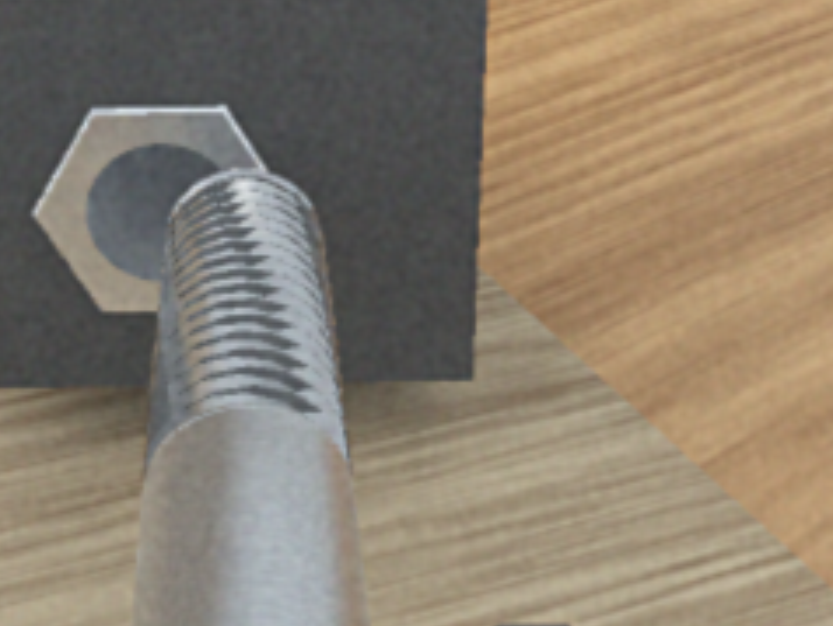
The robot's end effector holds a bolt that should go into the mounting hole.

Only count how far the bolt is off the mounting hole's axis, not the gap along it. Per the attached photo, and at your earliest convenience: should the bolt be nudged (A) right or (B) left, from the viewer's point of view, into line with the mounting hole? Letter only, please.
B
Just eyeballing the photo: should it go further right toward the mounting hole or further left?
It should go further left.
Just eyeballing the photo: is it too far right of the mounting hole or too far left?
It's too far right.
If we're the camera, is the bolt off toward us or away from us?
toward us
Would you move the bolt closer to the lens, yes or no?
No
